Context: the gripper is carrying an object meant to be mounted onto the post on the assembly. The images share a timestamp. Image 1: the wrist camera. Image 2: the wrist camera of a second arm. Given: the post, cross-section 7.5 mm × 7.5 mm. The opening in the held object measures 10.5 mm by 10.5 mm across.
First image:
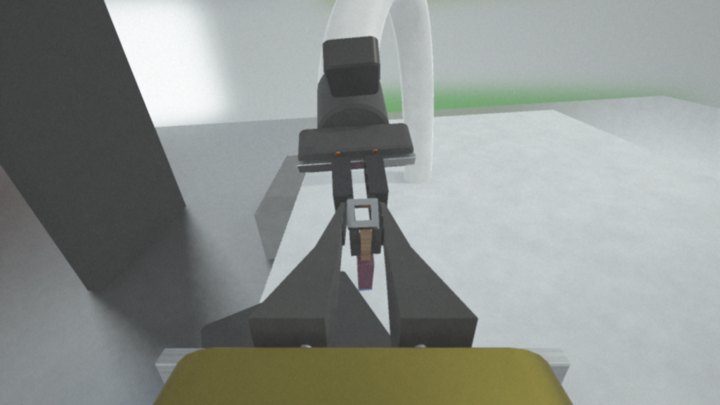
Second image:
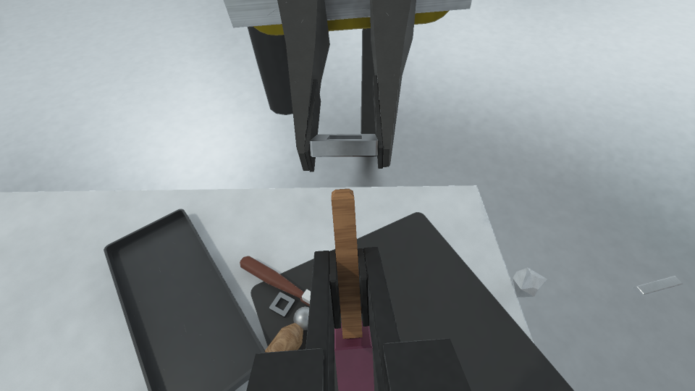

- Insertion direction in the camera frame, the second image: [0.06, 0.94, 0.33]
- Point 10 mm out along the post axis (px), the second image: (340, 161)

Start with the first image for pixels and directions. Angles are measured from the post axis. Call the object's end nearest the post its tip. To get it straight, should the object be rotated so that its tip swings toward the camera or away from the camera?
Toward the camera

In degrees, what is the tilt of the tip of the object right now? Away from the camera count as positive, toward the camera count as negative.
+3°
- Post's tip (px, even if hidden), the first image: (365, 226)

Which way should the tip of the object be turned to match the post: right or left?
Left

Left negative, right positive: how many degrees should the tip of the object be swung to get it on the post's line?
-3°
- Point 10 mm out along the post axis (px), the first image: (366, 219)
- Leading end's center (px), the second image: (345, 151)
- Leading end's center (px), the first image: (363, 215)

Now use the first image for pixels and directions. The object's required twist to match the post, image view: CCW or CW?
CCW
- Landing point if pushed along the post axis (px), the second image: (347, 191)
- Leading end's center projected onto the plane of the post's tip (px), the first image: (363, 224)

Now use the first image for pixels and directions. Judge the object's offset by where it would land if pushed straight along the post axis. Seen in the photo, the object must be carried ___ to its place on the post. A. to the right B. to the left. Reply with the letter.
A
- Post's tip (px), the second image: (342, 191)

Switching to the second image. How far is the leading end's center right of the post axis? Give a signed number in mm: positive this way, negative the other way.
1.8
